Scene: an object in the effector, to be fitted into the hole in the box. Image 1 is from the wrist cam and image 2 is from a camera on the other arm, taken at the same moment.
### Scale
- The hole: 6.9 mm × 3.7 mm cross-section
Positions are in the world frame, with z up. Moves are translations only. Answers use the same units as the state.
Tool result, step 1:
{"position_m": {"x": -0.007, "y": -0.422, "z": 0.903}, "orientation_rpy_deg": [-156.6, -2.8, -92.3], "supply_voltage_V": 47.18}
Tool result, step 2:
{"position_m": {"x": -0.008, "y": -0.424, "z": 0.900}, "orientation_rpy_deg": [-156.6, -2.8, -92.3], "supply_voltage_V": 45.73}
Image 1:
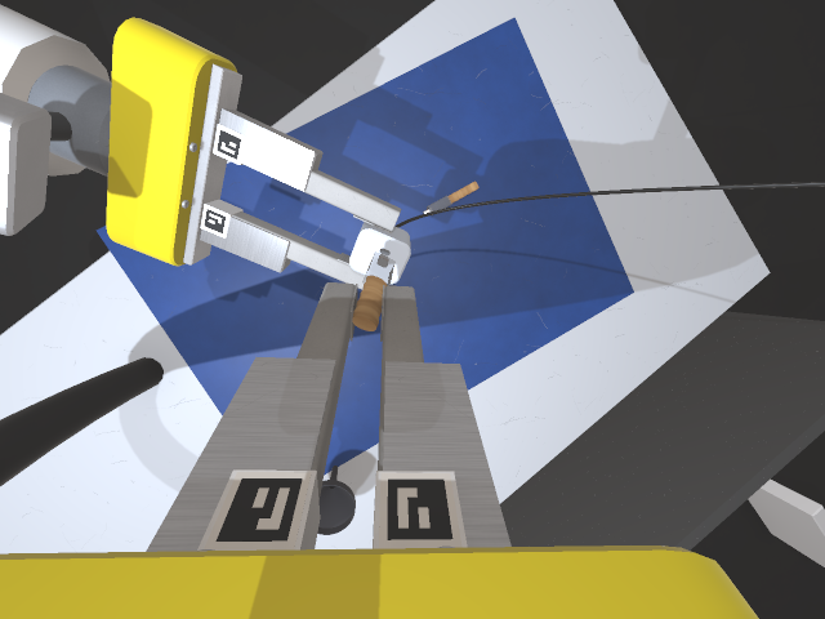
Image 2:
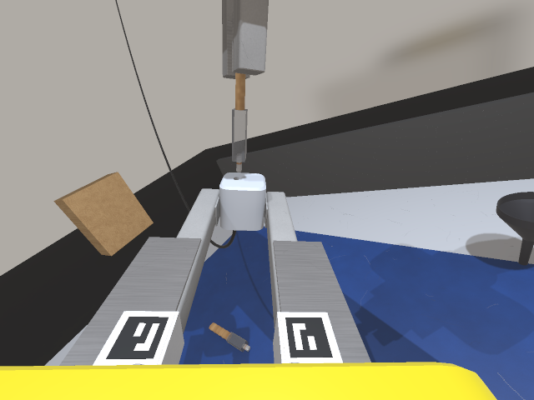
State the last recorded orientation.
[-156.6, -2.8, -92.3]

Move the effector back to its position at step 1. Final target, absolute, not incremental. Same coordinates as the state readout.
{"x": -0.007, "y": -0.422, "z": 0.903}
